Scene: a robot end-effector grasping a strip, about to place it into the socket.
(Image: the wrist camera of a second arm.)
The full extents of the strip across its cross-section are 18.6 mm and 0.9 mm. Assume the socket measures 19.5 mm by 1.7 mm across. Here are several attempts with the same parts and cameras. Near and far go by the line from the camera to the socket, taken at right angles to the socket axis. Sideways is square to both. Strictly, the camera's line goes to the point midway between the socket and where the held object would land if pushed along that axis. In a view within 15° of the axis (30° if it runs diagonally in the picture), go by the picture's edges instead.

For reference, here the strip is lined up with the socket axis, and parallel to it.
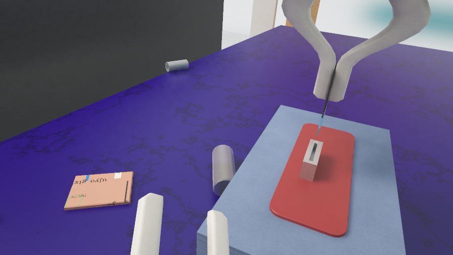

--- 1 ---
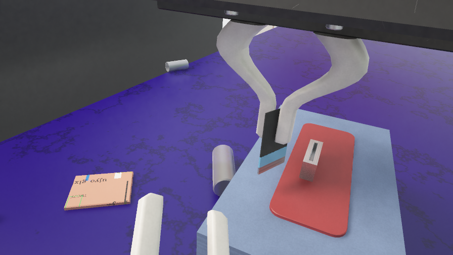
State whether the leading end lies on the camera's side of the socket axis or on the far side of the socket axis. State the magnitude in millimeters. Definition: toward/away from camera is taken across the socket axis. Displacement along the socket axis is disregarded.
24.8 mm to the camera's side
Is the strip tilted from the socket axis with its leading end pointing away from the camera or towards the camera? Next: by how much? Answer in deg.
1° towards
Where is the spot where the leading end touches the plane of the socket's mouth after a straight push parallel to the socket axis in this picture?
[271, 168]
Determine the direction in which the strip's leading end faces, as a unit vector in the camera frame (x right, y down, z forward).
[-0.05, 0.88, 0.48]
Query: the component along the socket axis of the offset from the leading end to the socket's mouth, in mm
0.2

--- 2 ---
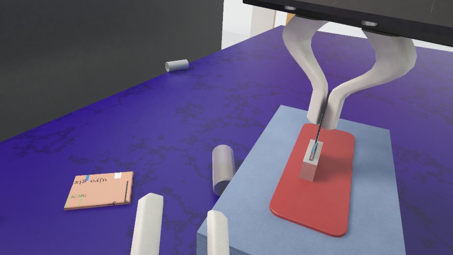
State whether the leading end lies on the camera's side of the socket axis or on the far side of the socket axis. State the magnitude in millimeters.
0.4 mm to the far side
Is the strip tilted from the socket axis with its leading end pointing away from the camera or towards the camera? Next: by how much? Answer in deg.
0°
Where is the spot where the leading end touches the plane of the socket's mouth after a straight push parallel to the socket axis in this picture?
[313, 150]
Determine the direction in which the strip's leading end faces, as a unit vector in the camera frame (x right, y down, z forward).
[-0.06, 0.86, 0.50]
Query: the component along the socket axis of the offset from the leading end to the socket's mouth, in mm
0.4

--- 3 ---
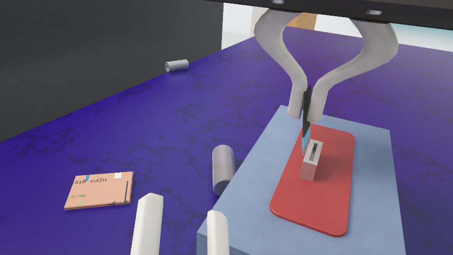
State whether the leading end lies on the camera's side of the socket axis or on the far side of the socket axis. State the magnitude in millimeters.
5.5 mm to the camera's side
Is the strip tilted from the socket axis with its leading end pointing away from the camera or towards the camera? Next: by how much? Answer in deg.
7° towards
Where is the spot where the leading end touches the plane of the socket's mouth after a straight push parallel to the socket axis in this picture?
[304, 154]
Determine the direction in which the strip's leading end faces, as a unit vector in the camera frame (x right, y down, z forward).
[0.07, 0.94, 0.34]
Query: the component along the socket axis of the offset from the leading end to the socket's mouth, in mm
4.0
